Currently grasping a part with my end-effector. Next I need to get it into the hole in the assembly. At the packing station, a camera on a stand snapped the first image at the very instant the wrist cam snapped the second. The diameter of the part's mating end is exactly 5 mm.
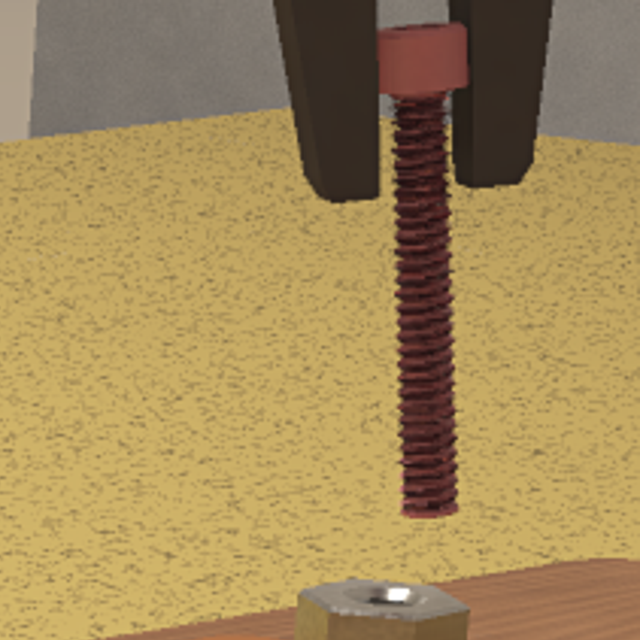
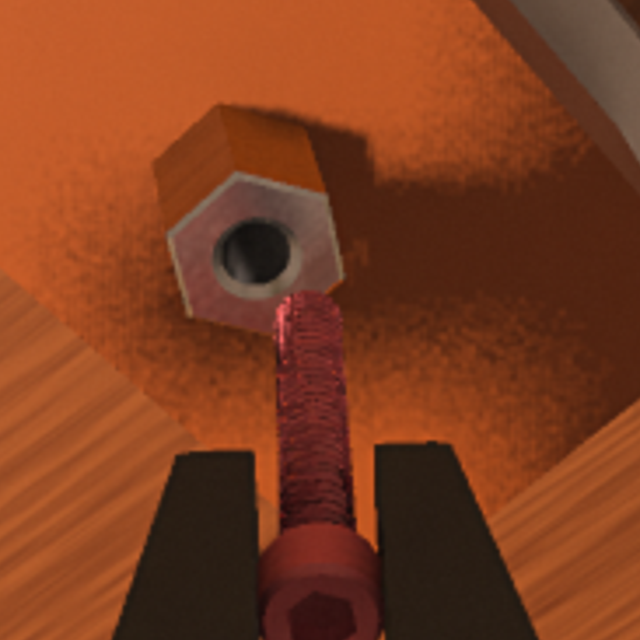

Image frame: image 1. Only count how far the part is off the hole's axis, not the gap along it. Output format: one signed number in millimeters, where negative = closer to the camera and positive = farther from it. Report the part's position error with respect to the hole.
-0.7
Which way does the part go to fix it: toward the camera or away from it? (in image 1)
Away from the camera, 0.7 mm.
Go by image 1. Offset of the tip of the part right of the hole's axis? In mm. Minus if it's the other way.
3.1
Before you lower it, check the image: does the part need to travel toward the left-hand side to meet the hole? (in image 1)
Yes
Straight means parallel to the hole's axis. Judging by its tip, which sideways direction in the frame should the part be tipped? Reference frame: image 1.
Left
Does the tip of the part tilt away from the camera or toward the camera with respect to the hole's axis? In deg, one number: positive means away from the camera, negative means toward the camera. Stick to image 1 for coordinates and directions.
-1
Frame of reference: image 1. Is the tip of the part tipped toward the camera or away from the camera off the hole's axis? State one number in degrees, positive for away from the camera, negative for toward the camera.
-1
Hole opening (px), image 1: [383, 596]
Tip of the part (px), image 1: [429, 513]
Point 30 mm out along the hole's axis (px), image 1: [420, 235]
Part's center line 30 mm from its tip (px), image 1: [420, 146]
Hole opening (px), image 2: [257, 259]
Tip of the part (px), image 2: [308, 318]
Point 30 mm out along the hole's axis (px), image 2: [313, 470]
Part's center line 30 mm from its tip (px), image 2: [317, 536]
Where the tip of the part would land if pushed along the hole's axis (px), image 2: [294, 272]
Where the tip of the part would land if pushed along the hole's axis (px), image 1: [420, 600]
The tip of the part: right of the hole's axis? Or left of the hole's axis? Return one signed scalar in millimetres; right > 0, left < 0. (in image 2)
2.5
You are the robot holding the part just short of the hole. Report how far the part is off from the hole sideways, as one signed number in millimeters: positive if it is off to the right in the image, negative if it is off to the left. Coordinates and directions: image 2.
+2.5 mm
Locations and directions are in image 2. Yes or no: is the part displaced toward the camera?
No
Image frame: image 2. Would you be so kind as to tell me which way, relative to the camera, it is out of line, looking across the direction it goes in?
Away from the camera
